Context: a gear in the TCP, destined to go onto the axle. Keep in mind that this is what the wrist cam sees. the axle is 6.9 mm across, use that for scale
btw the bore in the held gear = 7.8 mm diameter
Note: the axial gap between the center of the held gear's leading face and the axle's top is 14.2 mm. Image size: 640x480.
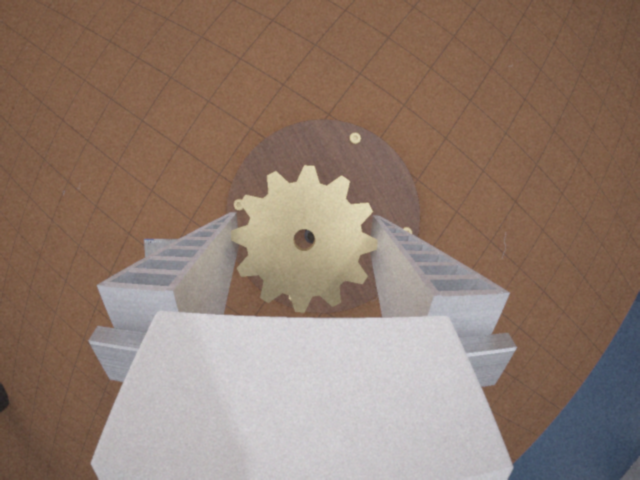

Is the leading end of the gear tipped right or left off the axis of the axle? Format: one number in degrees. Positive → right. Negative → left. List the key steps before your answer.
Leading end at (304, 238)
10 mm back along its center line: (304, 239)
If it were straight, that would be at (303, 242)
The difference has a component of 0.5 px right
At about 2.86 px/mm, that's 0.5 / 2.86 = 0.2 mm
Its rear end leans asin(0.2 / 10) = 1° that way, so its leading end points left
Final answer: -1
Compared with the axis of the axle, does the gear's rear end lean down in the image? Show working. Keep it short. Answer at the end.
Leading end at (304, 238)
10 mm back along its center line: (304, 239)
If it were straight, that would be at (303, 242)
The difference has a component of 2.4 px up in the image
At about 2.83 px/mm, that's 2.4 / 2.83 = 0.8 mm
Its rear end leans asin(0.8 / 10) = 5° that way, so its leading end points down in the image
Final answer: no
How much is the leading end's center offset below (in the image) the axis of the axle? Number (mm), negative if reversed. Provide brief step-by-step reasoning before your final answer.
Leading end at (304, 238), axle at (312, 236)
Gap along the axis ≈ 14.2 mm
Pushed straight on, it lands at (304, 233)
Its miss has a component of 2.6 px up in the image
Scale that way ≈ 2.35 px/mm
Offset = 2.6 / 2.35 = 1.1 mm
Final answer: -1.1
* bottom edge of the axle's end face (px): (312, 241)
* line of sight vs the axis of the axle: 8 degrees
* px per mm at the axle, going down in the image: 2.3
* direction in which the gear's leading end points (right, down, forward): [-0.05, -0.06, 1.00]
